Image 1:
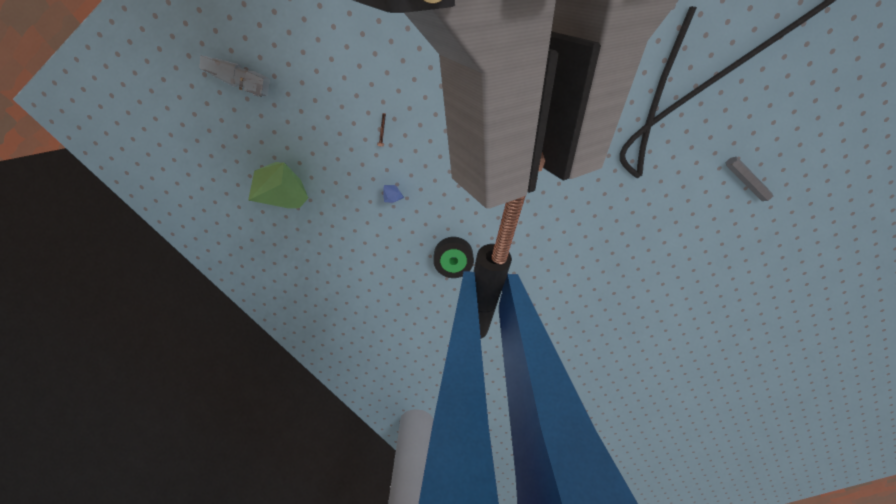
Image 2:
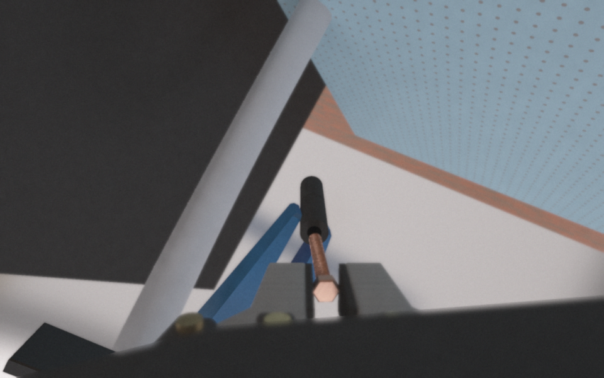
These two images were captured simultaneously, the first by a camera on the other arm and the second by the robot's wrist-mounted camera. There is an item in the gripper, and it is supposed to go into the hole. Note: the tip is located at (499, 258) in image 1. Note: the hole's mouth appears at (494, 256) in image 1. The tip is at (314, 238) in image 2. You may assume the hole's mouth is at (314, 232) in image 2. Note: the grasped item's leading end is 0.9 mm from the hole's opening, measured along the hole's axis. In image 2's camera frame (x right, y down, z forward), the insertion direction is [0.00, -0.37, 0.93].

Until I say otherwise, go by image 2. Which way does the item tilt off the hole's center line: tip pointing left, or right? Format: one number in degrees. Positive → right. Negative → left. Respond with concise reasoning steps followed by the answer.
Tip at (314, 238)
30 mm back along its center line: (325, 290)
If it were straight, that would be at (318, 296)
The difference has a component of 7.6 px right
At about 4.01 px/mm, that's 7.6 / 4.01 = 1.9 mm
Its back end leans asin(1.9 / 30) = 4° that way, so its tip points left
Answer: -4

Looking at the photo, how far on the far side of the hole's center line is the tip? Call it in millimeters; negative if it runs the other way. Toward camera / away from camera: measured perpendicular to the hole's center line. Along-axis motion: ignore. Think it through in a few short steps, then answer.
Image 2: tip at (314, 238), hole at (314, 232)
Image 1: tip at (499, 258), hole at (494, 256)
Let g be the gap along the axis, d the offset away from image 2's camera, and s the offset to the right in image 2
s ≈ 0.1 mm
In image 2 it looks 1.8 mm out along the axis: 0.47 g + 0.88 d = 1.8
In image 1 it looks -0.1 mm out along the axis: 0.64 g - 0.5 d + 0.58 s = -0.1
Solving: g = 1.0 mm, d = 1.5 mm
Answer: 1.5

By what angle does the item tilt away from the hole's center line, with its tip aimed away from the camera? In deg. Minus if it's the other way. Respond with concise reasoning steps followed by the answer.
If it were straight, the item would be seen about 29° from end-on
It's seen about 26° from end-on
Its back end leans 29 - 26 = 3° closer to the camera, so its tip points farther from the camera
Answer: 3
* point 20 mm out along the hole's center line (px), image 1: (509, 200)
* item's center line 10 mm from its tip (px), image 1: (506, 230)
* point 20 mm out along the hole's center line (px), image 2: (316, 267)
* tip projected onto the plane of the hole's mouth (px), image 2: (314, 237)
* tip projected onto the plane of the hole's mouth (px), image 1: (498, 260)

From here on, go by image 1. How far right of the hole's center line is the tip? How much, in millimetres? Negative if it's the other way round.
1.3

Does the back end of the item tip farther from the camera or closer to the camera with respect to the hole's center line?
farther

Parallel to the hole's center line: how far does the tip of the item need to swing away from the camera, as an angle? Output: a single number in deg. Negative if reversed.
5
